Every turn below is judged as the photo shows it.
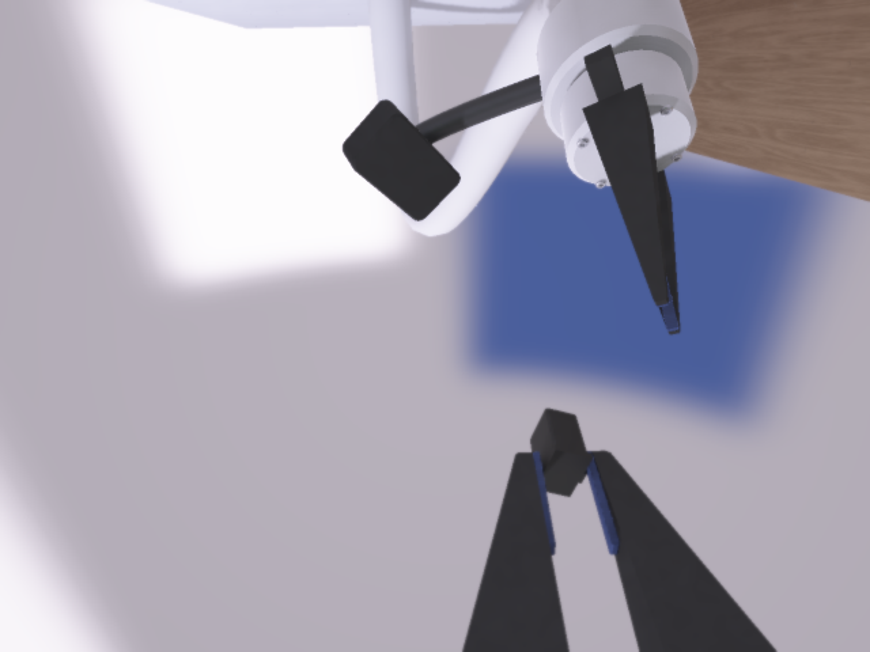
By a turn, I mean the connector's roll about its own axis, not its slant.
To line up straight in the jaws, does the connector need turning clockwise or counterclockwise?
Counterclockwise
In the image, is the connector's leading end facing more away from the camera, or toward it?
Away
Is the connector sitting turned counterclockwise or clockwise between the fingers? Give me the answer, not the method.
Clockwise
